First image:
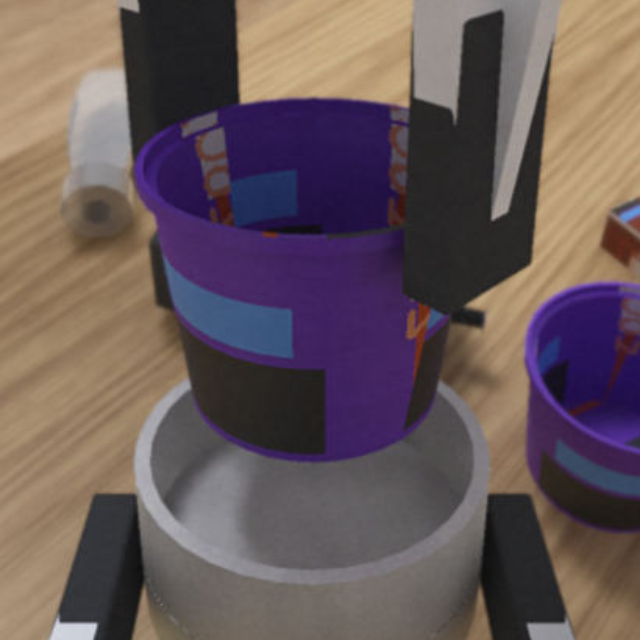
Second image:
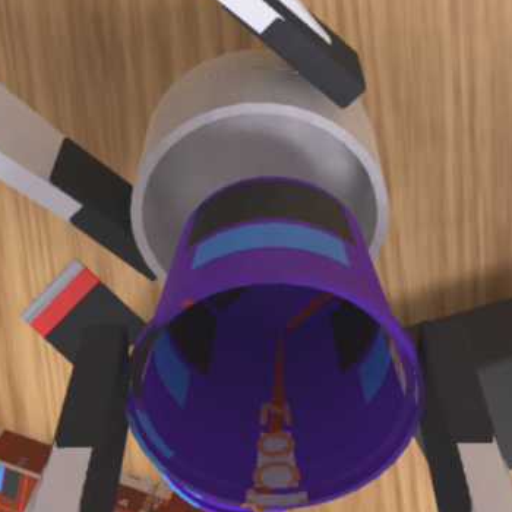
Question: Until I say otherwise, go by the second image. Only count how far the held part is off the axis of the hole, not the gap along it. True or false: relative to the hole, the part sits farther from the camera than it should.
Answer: True
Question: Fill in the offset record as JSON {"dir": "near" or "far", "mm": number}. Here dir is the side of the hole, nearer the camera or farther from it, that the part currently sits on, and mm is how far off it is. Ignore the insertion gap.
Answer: {"dir": "far", "mm": 2.6}
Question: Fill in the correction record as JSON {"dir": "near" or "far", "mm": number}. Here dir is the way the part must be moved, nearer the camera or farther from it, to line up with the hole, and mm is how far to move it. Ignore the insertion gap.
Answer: {"dir": "near", "mm": 2.6}
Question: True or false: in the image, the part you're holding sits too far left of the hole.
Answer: False
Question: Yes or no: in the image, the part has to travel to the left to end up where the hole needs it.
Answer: Yes
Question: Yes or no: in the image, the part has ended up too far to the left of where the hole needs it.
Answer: No
